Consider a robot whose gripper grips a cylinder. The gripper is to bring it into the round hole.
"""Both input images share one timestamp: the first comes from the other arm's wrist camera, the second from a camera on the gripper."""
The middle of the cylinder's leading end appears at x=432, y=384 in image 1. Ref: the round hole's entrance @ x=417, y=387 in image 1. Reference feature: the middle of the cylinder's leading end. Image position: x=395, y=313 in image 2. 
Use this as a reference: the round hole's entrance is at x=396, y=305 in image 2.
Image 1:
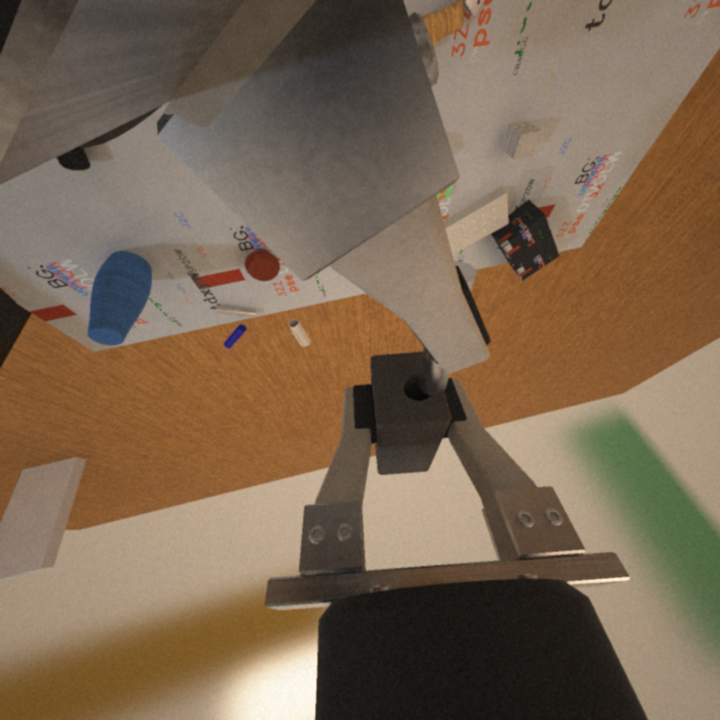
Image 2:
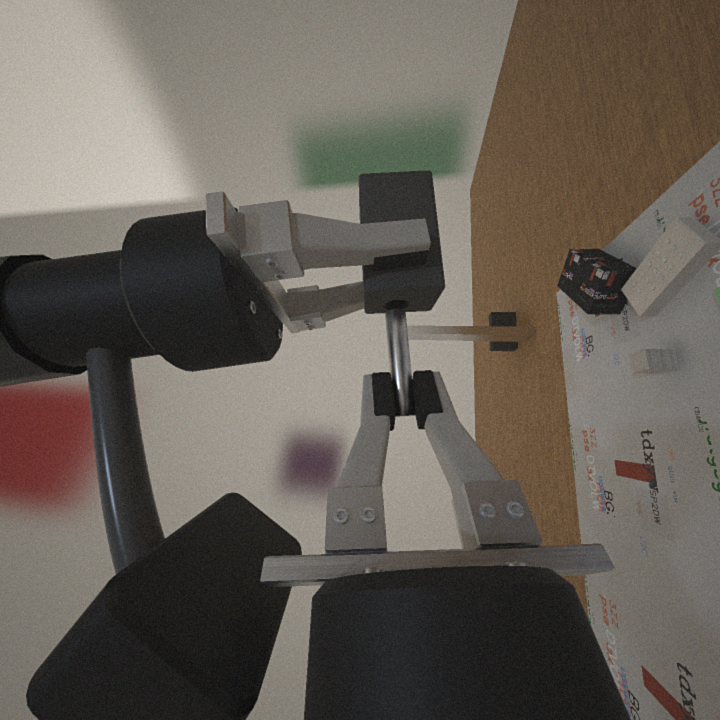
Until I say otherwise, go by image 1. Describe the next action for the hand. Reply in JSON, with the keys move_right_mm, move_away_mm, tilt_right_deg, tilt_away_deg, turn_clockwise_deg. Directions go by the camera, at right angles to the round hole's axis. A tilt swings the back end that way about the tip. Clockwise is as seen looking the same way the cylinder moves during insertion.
{"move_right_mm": -5.0, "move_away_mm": -2.0, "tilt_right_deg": 2, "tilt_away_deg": 0, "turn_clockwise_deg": 0}
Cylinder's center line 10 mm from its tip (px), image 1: x=435, y=368
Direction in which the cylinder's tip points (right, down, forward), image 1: [0.09, 0.63, 0.77]
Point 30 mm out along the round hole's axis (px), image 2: x=401, y=369
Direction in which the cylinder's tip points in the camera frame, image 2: [-0.05, -0.97, 0.24]
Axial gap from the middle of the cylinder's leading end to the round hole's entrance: 2 mm
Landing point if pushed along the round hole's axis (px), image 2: x=394, y=309
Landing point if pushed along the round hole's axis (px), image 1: x=431, y=386
